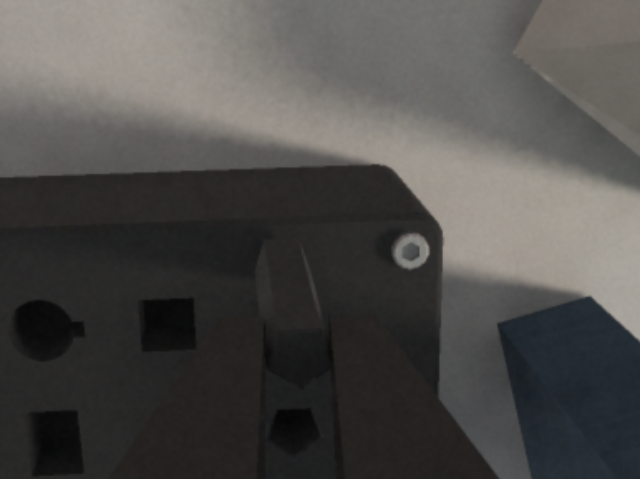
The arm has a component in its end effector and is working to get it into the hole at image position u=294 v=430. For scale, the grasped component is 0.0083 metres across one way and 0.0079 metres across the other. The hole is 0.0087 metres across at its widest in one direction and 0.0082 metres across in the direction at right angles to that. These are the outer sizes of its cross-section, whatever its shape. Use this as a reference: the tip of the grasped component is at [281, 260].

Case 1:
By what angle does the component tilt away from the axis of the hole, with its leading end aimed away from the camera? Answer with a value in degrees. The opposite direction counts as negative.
-2
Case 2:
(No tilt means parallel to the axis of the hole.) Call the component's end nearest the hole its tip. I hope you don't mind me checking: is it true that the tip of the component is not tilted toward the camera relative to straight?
No
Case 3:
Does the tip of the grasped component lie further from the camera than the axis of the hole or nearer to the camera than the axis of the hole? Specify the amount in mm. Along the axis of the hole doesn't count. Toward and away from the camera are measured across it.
nearer, 29 mm
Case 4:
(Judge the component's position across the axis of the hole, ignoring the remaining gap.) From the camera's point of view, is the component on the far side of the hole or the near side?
The near side
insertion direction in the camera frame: [-0.09, -0.38, 0.92]
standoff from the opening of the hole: 2 mm
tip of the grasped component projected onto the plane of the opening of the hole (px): [280, 257]
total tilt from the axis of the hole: 3°
